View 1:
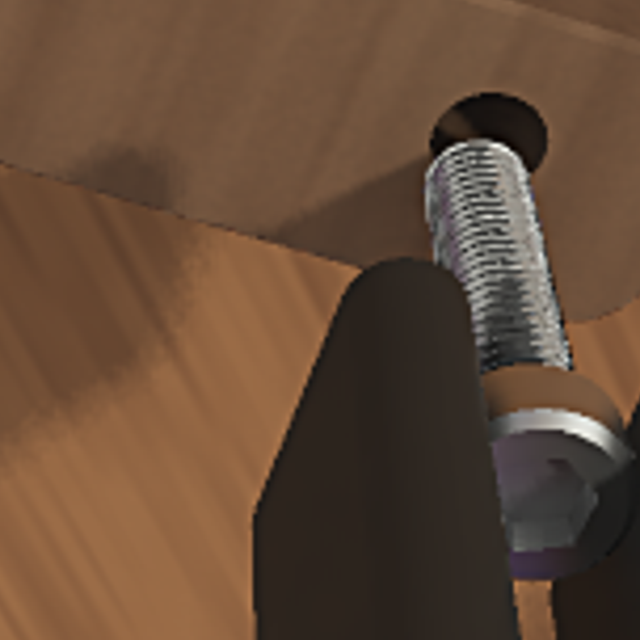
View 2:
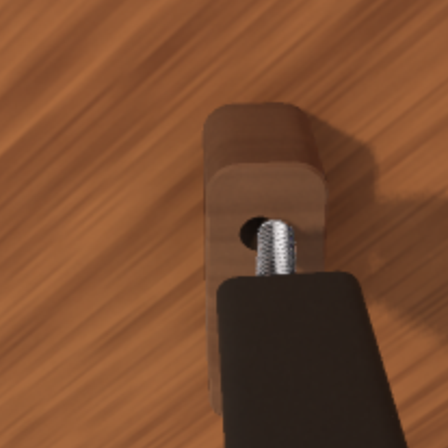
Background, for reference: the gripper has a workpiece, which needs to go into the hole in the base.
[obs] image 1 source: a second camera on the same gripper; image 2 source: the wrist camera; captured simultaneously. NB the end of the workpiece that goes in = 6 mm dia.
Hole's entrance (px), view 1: (489, 142)
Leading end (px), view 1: (476, 183)
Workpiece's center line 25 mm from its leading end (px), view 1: (530, 457)
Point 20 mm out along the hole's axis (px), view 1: (532, 381)
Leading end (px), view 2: (275, 234)
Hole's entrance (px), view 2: (259, 233)
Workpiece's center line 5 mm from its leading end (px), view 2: (276, 253)
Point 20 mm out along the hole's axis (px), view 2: (271, 317)
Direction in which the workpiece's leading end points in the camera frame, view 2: [0.08, -0.44, 0.89]
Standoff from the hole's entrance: 0.0004 m
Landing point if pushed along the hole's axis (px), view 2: (275, 232)
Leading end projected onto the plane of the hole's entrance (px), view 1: (475, 179)

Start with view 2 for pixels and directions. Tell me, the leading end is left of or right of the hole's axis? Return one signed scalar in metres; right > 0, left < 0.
0.0025

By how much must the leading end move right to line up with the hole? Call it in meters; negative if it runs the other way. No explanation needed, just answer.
-0.0025

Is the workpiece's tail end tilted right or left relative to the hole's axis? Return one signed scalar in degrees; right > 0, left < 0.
-5
